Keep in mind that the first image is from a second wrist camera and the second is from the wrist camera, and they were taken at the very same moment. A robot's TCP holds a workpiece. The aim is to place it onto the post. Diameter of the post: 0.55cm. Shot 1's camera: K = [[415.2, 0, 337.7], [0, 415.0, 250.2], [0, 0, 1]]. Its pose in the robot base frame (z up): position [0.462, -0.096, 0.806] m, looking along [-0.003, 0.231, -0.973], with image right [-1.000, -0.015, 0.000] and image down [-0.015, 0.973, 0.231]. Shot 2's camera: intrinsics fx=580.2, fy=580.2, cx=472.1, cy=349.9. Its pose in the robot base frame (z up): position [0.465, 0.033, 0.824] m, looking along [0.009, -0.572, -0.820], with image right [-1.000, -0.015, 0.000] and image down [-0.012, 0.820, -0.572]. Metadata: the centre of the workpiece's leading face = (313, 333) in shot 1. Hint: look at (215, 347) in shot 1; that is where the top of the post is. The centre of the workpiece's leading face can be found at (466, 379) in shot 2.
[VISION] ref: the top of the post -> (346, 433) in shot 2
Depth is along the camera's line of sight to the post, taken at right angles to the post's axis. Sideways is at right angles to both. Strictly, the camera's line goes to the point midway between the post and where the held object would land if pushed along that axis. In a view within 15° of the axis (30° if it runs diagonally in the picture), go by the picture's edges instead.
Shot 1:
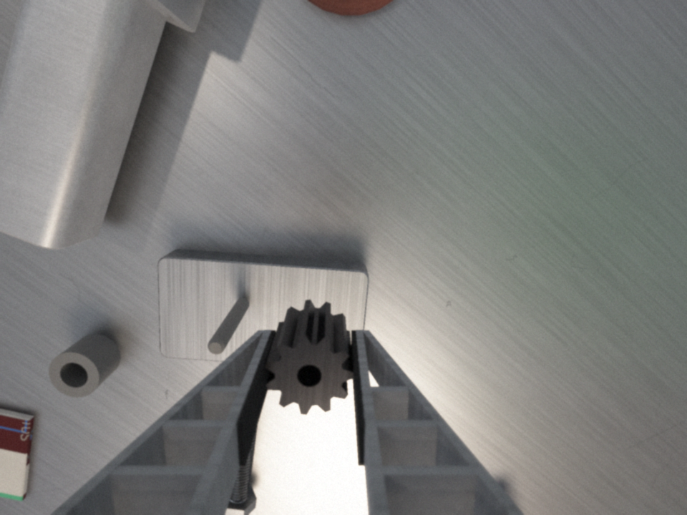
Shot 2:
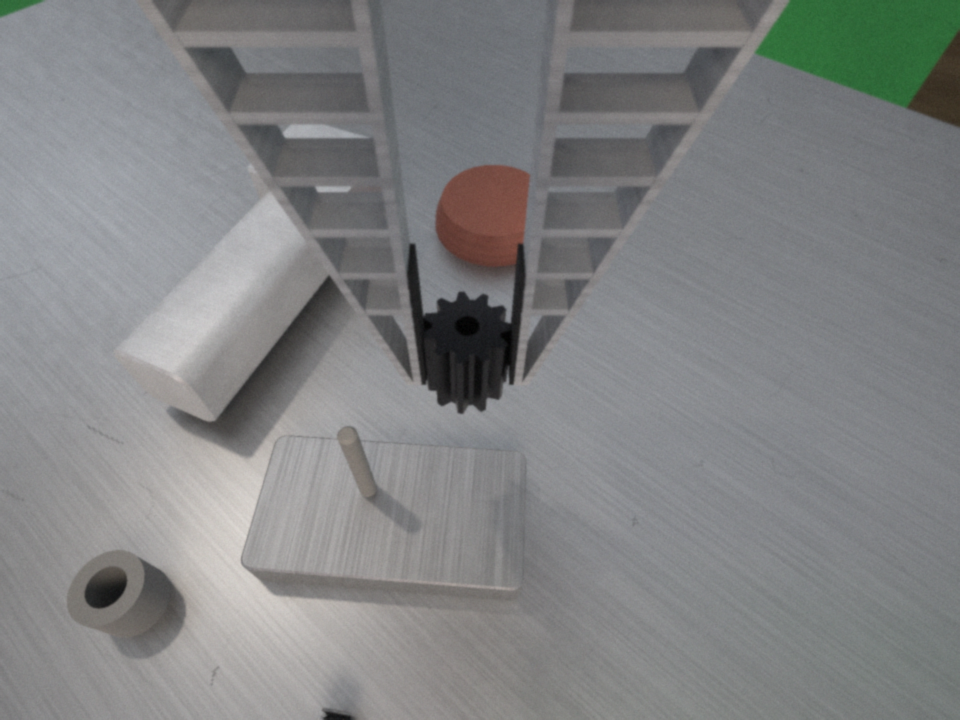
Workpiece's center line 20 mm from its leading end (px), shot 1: (309, 369)
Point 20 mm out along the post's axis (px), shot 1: (193, 382)
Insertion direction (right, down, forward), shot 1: [0.00, -0.23, 0.97]
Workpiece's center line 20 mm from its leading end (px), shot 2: (467, 333)
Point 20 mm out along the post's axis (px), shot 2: (331, 395)
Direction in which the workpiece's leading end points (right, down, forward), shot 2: [-0.01, 0.57, 0.82]
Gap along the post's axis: 11 mm
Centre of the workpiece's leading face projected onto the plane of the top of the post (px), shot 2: (466, 400)
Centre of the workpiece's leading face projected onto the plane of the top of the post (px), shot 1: (315, 318)
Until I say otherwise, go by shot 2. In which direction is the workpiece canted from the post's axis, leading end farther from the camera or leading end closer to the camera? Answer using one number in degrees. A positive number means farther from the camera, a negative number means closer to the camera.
0
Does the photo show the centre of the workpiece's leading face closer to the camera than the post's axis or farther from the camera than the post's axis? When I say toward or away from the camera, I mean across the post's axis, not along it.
Farther
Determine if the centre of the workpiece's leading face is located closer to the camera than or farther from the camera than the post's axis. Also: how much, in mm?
Farther, 3 mm
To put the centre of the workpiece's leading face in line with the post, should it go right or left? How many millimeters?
Left, 33 mm
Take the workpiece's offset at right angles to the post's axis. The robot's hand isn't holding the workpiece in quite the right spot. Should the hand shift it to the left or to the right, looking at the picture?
It should shift it to the left.
